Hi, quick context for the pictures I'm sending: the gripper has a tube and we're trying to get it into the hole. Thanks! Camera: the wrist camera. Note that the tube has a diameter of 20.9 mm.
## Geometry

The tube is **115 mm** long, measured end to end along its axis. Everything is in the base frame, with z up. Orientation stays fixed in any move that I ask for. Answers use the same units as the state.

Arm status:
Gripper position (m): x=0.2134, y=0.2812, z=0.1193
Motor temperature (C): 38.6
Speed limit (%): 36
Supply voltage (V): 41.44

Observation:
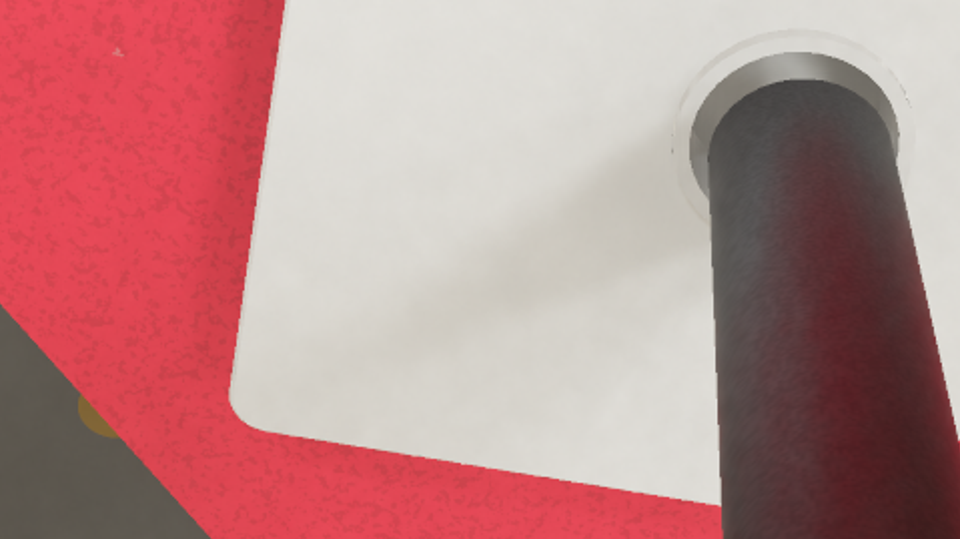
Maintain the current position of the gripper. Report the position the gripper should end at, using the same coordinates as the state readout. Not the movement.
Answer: x=0.2134, y=0.2812, z=0.1193

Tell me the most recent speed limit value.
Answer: 36%
